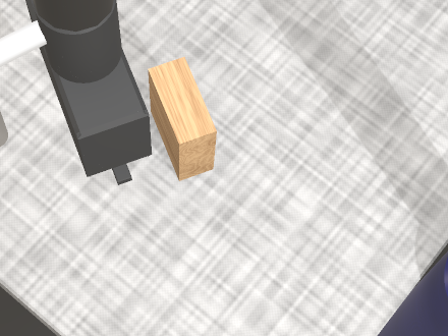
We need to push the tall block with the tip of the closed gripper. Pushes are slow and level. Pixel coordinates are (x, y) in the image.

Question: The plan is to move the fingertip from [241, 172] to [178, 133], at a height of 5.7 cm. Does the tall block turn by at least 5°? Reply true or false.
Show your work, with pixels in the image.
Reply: In the image, it goes mostly left.
The center of mass is at [181, 120]. Projected to the push's height, it's at [181, 108].
The push's line passes below the center of mass.
Pushing left, below the center of mass, turns it clockwise.
Answer: true
